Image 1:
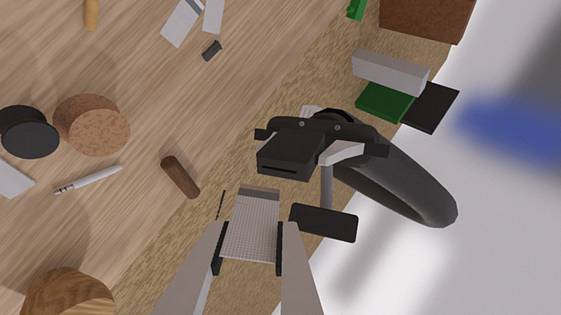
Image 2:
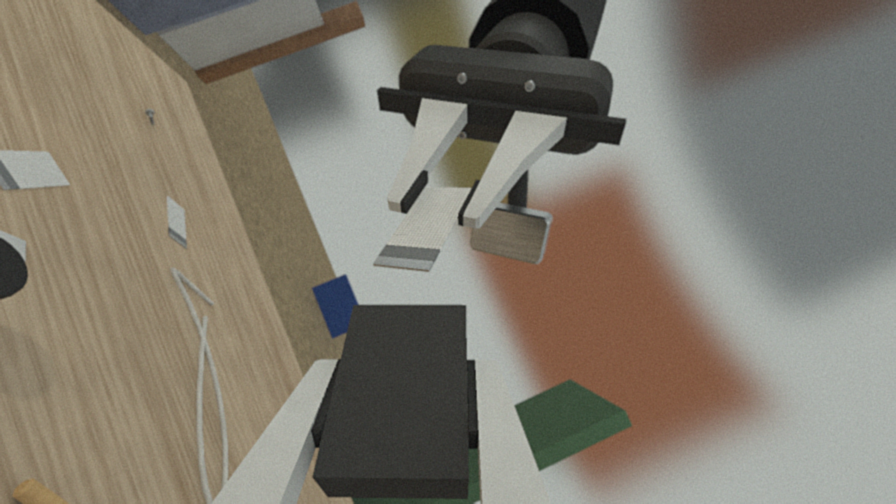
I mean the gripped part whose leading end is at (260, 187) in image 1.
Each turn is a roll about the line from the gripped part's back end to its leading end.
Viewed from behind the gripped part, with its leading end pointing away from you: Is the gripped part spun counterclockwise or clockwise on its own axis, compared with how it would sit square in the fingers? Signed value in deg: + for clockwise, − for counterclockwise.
+10.9
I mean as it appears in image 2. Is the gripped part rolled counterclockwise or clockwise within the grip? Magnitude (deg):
Counterclockwise, 10.9°
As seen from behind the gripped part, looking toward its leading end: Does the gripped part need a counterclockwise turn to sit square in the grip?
Yes
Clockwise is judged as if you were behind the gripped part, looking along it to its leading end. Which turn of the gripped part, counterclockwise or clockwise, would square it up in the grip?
Counterclockwise
